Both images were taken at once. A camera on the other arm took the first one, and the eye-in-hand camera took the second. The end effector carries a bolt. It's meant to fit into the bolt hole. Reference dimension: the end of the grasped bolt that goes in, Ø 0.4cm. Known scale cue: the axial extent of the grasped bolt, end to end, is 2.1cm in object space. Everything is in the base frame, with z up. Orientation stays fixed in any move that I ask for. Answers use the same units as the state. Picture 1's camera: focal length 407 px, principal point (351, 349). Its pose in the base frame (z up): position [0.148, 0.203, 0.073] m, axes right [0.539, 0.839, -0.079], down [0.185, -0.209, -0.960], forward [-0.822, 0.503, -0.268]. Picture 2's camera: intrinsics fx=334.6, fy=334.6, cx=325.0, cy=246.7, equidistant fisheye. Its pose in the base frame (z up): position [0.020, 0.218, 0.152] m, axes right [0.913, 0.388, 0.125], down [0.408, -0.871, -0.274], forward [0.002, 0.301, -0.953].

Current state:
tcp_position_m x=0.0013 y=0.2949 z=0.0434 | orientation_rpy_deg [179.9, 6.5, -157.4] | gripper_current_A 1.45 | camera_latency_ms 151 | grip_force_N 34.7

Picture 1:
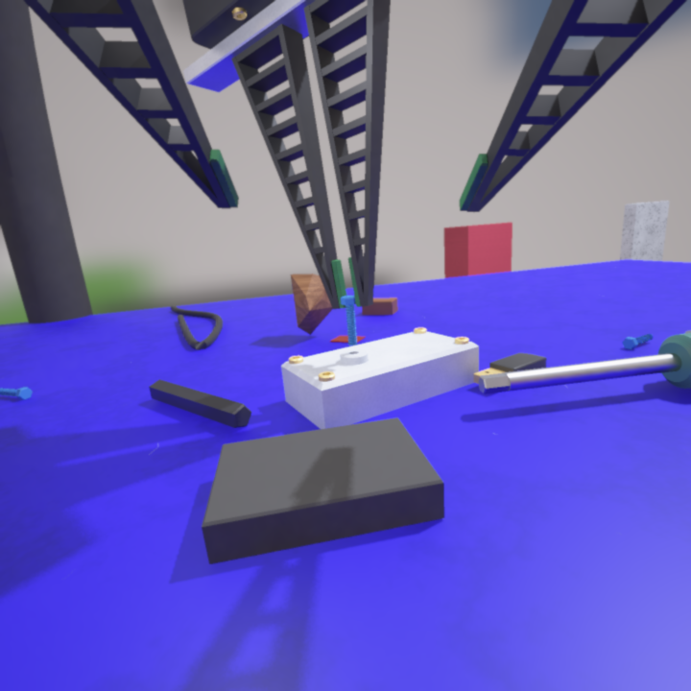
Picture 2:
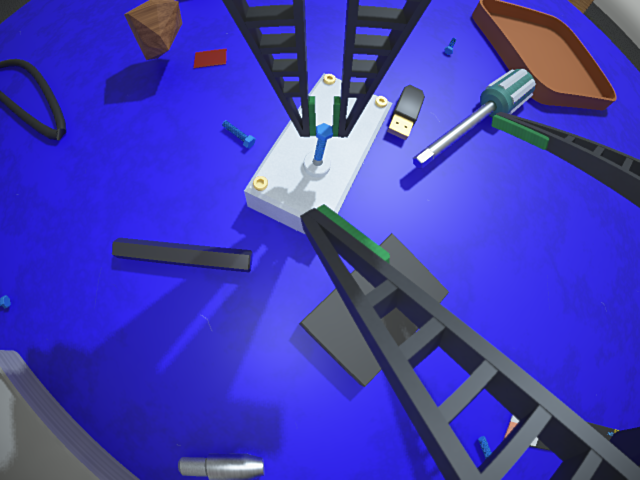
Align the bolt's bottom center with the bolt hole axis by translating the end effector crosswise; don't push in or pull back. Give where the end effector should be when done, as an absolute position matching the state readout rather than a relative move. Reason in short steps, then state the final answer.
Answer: Now at x=0.0013 y=0.2949 z=0.0434
Move by x=0.0000 y=0.0001 z=0.0000
x: 0.0013 + 0.0000 = 0.0013
y: 0.2949 + 0.0001 = 0.2950
z: 0.0434 + 0.0000 = 0.0434
Answer: x=0.0013 y=0.2950 z=0.0434

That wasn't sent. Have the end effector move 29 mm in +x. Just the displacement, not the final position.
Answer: x=0.0290 y=0.0000 z=0.0000
